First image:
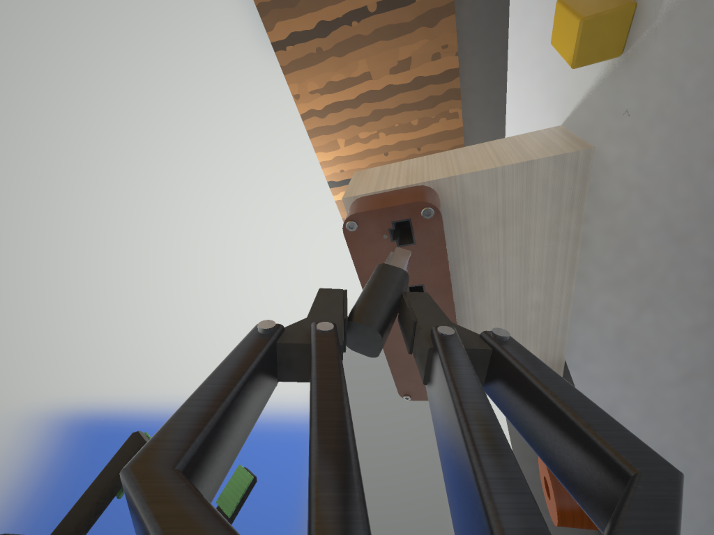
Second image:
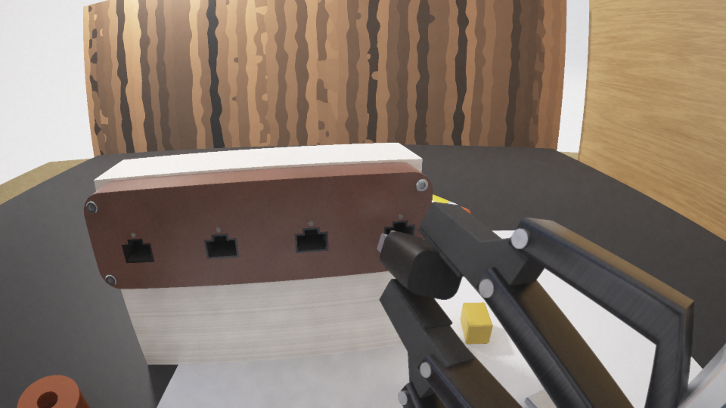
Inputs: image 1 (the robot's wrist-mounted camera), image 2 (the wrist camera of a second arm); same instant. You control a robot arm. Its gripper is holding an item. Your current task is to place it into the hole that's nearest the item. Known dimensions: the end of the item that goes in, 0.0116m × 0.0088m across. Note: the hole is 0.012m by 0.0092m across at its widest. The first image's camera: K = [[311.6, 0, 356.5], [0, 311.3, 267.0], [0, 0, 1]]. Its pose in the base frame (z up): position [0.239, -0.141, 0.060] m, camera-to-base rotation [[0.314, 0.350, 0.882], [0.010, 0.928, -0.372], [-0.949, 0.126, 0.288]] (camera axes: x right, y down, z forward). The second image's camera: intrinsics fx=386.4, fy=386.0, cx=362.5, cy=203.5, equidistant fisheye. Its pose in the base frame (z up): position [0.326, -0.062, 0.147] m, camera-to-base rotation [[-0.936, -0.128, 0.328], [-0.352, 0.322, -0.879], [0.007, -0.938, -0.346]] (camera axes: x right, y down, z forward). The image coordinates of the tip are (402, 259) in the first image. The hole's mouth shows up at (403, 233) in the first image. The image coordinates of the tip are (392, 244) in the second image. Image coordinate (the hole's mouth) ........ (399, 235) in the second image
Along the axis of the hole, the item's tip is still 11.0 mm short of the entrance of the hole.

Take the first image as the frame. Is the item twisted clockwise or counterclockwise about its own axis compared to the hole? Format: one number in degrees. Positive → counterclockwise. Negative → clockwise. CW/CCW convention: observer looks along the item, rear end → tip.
-20
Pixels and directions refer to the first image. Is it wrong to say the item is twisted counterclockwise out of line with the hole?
Yes
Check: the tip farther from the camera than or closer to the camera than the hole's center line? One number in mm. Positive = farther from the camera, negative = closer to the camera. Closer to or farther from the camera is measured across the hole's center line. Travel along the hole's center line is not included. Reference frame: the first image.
6
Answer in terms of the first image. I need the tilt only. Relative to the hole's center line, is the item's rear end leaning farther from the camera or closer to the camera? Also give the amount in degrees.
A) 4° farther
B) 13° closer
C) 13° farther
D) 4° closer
A
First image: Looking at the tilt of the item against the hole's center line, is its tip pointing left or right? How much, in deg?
Right, 14°
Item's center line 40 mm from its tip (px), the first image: (368, 327)
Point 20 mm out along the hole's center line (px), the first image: (401, 258)
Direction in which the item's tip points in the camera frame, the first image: [0.39, -0.61, 0.69]
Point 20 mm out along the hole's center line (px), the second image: (414, 256)
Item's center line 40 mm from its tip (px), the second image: (429, 270)
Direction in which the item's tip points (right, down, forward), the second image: [-0.20, -0.09, 0.97]
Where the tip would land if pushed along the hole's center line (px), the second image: (385, 233)
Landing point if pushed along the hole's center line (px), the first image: (403, 245)
